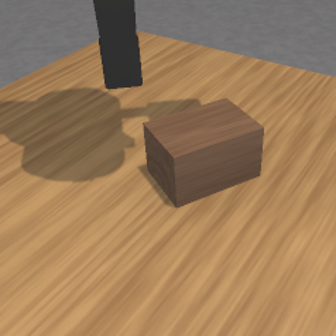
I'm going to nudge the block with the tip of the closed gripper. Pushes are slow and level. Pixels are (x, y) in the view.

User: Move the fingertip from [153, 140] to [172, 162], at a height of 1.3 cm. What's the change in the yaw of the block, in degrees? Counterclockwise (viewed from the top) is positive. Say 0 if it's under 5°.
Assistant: 29
